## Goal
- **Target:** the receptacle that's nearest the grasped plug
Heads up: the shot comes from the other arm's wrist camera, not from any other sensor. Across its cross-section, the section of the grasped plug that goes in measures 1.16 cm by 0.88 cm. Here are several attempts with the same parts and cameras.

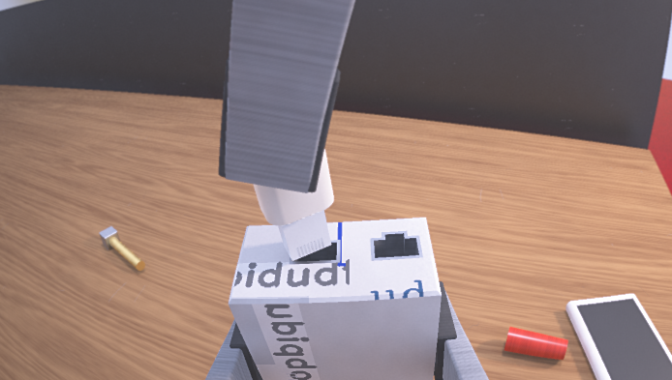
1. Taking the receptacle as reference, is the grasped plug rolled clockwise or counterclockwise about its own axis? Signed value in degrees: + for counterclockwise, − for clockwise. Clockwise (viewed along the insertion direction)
26.3
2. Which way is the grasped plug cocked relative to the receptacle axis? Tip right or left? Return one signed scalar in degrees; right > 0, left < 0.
3.0
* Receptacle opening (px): (315, 252)

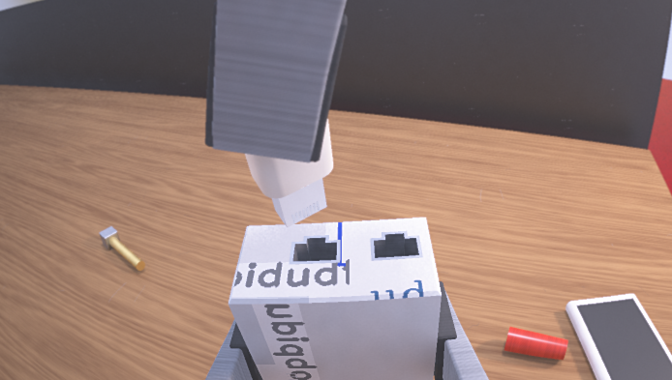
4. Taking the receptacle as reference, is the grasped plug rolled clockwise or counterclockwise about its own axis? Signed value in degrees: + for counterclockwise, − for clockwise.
32.1
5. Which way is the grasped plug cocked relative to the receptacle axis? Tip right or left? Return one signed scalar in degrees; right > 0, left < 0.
1.9
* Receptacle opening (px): (315, 252)

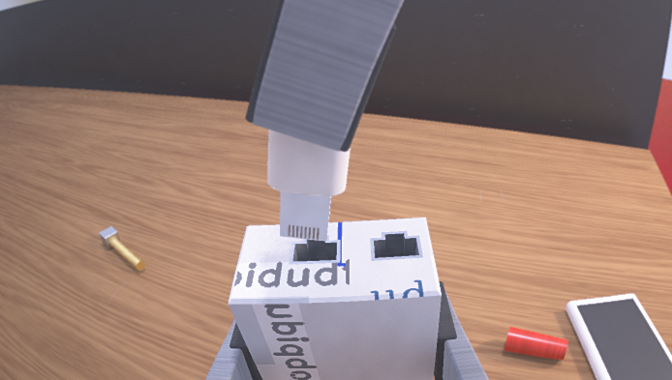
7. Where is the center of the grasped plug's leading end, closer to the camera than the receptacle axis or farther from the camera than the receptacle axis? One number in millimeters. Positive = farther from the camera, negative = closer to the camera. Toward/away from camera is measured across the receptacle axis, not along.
-5.2
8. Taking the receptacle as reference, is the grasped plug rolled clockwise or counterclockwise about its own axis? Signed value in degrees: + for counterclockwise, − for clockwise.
-1.2
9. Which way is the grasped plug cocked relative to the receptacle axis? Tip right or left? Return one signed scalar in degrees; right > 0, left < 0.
-10.7
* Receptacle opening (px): (315, 252)
